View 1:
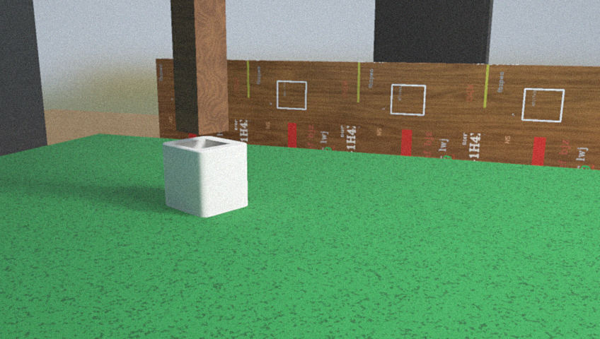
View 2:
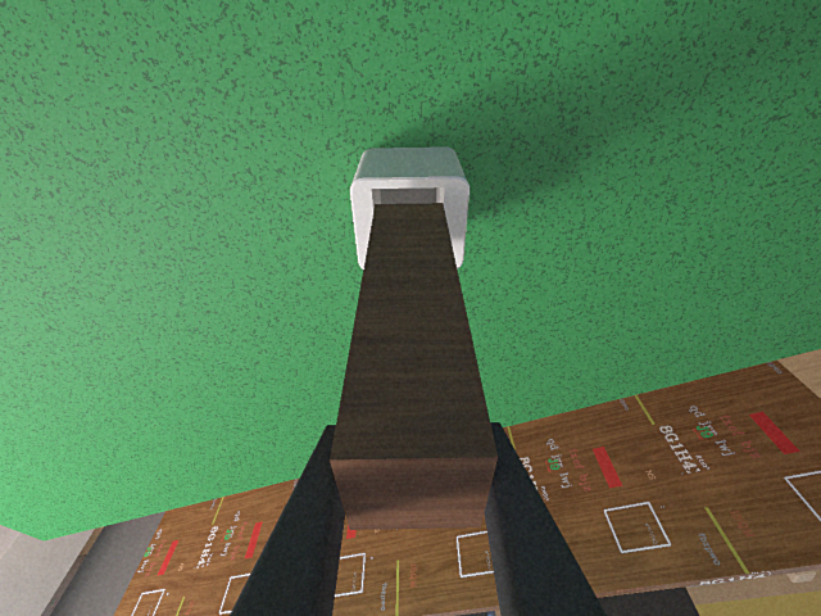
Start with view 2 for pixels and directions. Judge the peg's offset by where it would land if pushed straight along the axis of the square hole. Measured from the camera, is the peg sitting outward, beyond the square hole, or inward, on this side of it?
Outward
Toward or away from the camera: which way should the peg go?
Toward the camera
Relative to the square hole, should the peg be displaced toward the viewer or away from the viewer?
Toward the viewer
